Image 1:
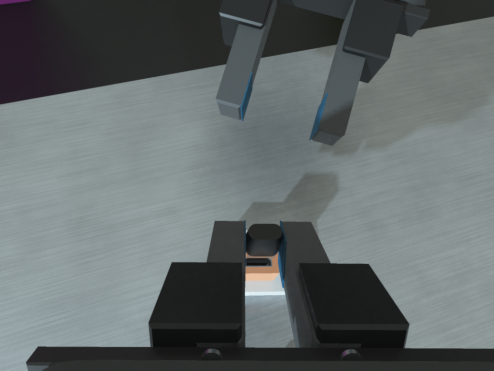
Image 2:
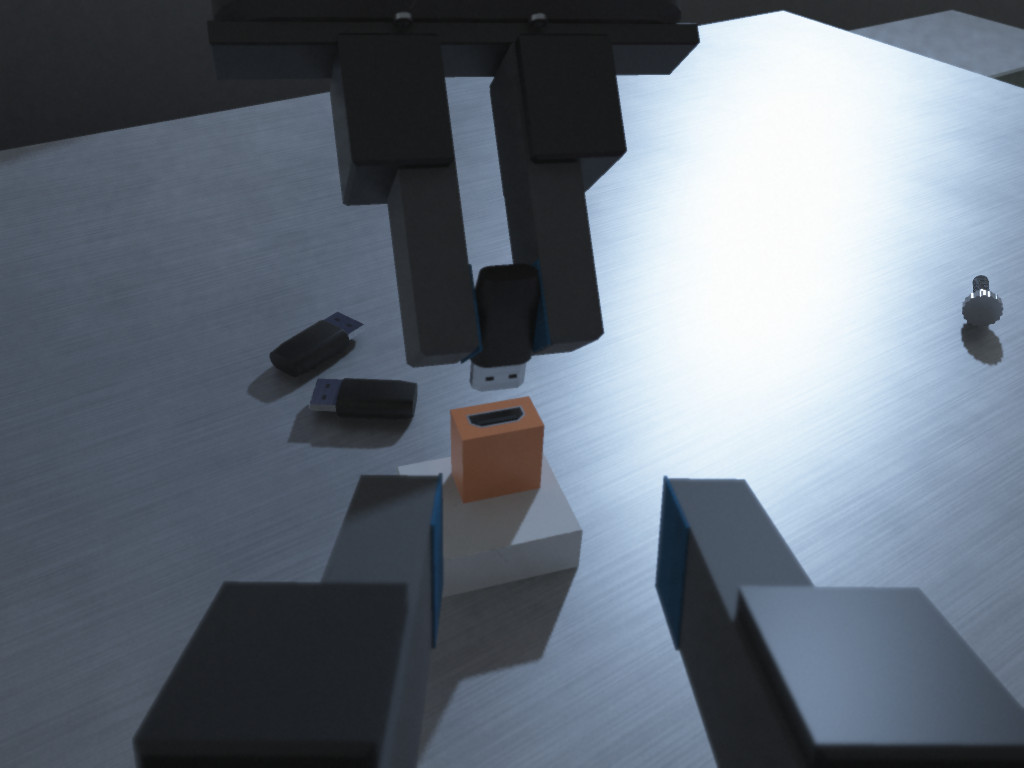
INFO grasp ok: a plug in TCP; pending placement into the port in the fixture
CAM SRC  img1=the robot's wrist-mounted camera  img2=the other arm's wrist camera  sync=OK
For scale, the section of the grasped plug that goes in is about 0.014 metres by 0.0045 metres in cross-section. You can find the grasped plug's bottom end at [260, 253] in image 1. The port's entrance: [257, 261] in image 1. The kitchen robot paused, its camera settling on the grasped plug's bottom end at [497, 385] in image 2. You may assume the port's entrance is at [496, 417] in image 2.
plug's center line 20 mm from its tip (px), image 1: [263, 241]
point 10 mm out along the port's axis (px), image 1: [259, 256]
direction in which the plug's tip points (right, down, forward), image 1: [-0.02, 0.46, 0.89]
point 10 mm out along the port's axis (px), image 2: [497, 388]
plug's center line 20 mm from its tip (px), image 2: [504, 321]
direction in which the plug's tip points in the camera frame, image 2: [-0.09, 0.78, 0.62]
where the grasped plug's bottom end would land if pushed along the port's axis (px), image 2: [496, 420]
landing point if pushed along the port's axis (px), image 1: [258, 259]
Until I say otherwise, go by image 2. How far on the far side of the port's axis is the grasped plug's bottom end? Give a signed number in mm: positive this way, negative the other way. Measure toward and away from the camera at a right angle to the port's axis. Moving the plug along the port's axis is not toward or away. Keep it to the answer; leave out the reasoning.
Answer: -1.2
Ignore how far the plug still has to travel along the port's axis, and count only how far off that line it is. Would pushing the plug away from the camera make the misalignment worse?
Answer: No
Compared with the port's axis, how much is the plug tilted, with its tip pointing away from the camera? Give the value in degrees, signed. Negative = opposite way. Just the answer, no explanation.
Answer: 1
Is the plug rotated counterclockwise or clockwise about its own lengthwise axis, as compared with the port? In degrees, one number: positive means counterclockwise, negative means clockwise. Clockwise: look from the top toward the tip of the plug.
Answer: -1
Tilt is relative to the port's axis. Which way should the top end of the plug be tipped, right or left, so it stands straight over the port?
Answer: It should be tipped left.
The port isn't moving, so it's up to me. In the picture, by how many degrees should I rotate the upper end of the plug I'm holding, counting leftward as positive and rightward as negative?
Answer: 3°
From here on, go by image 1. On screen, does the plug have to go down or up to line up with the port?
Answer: Down
